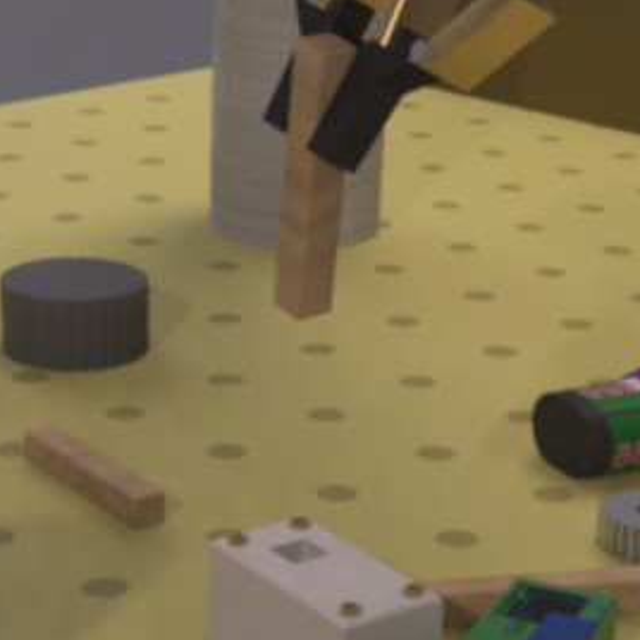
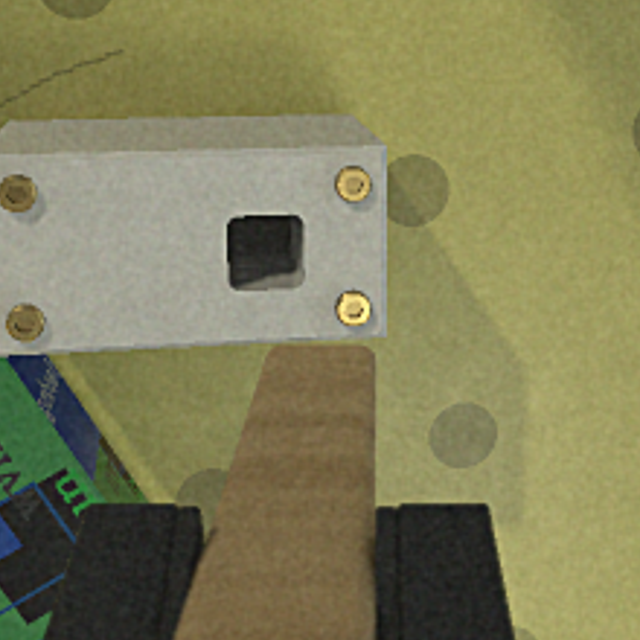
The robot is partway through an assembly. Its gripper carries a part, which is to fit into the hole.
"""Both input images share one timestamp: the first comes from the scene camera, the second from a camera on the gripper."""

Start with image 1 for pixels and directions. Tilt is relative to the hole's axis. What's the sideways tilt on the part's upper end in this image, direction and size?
Right, 3.4°
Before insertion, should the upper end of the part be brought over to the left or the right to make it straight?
left
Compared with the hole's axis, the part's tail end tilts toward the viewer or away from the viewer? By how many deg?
Toward, 9.1°
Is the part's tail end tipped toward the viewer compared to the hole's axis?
Yes
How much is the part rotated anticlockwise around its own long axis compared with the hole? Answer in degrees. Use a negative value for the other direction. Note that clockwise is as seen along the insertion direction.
-0.1
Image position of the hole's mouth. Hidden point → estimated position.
[299, 551]
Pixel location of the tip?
[302, 308]
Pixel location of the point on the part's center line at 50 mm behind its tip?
[319, 119]
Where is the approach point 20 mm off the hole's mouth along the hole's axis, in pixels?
[301, 480]
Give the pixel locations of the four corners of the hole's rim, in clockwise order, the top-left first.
[268, 548], [305, 538], [331, 554], [294, 564]
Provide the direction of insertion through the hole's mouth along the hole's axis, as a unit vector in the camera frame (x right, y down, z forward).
[-0.05, 0.92, 0.39]
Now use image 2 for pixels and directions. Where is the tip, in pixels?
[321, 396]
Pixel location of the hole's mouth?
[266, 253]
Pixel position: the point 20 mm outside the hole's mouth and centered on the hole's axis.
[277, 286]
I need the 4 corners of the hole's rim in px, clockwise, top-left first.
[226, 216], [304, 214], [304, 288], [228, 291]
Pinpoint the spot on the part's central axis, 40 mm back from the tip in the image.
[295, 571]
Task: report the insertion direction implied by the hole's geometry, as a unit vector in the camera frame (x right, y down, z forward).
[-0.16, -0.22, 0.96]
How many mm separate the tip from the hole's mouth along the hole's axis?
66 mm
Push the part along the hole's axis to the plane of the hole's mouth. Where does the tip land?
[269, 247]
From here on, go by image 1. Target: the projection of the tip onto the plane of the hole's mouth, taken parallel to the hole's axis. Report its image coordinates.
[296, 551]
